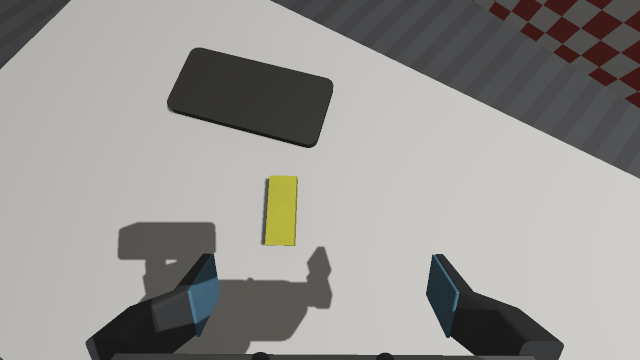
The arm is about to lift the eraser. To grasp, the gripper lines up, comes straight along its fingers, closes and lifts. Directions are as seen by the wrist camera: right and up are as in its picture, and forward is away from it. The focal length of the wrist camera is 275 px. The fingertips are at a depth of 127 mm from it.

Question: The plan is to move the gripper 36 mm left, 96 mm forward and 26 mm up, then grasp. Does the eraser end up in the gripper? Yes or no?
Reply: No

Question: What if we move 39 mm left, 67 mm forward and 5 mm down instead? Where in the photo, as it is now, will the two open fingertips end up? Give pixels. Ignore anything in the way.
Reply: (198, 249) and (336, 249)

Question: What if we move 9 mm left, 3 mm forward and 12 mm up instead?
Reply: (200, 247) and (406, 247)
